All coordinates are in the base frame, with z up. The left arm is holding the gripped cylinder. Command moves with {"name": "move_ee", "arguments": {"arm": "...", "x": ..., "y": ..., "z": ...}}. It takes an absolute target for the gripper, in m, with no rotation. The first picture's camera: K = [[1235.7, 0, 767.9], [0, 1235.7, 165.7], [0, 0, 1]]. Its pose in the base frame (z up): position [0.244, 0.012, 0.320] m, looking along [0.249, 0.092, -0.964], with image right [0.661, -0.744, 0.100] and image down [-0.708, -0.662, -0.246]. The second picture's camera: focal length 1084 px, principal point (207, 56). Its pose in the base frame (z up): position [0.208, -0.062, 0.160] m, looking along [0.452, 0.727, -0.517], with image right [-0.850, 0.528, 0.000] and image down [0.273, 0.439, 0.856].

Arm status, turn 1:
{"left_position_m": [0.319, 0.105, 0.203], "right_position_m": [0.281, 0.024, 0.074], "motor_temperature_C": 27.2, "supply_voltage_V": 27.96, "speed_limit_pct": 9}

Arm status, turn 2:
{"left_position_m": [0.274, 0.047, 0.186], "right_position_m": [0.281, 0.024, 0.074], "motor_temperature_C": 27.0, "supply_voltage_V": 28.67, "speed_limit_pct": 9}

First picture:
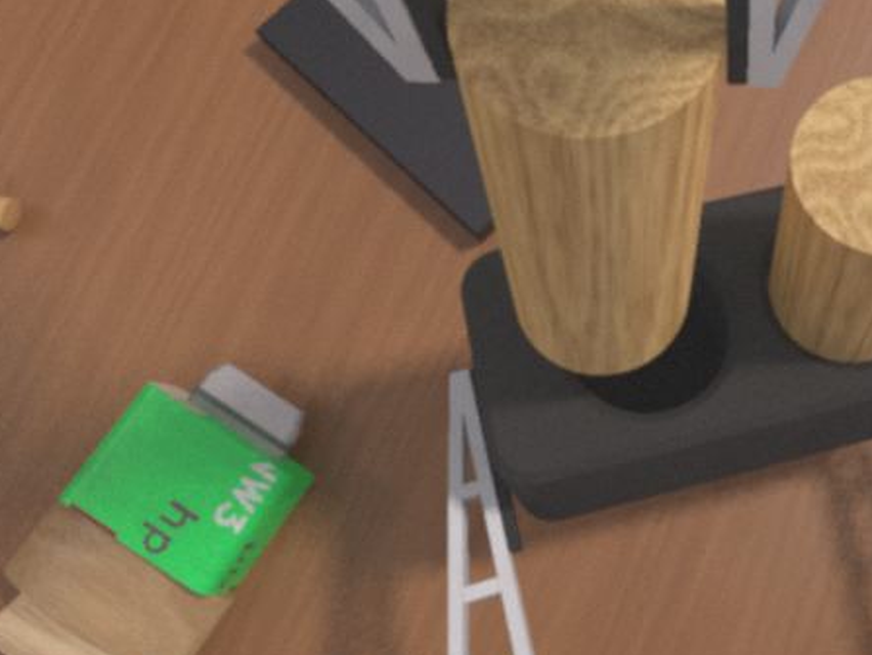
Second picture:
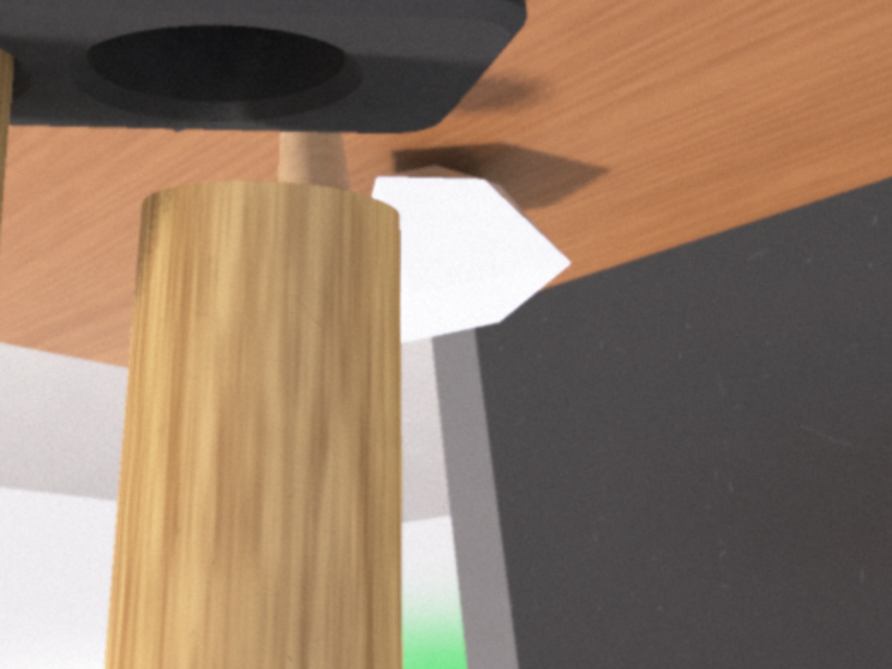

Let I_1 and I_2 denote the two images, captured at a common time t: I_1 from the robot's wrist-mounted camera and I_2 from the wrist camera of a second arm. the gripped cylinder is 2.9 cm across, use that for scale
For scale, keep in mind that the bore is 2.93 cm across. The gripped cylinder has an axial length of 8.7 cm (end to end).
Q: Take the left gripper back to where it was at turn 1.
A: {"name": "move_ee", "arguments": {"arm": "left", "x": 0.319, "y": 0.105, "z": 0.203}}
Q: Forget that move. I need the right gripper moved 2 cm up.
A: {"name": "move_ee", "arguments": {"arm": "right", "x": 0.281, "y": 0.024, "z": 0.094}}
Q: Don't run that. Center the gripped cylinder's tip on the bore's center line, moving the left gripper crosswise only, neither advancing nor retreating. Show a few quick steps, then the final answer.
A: Now at [0.274, 0.047, 0.186]
Move by [0.003, -0.007, 0.001]
x: 0.274 + 0.003 = 0.277
y: 0.047 - 0.007 = 0.040
z: 0.186 + 0.001 = 0.187
Answer: {"name": "move_ee", "arguments": {"arm": "left", "x": 0.277, "y": 0.040, "z": 0.187}}
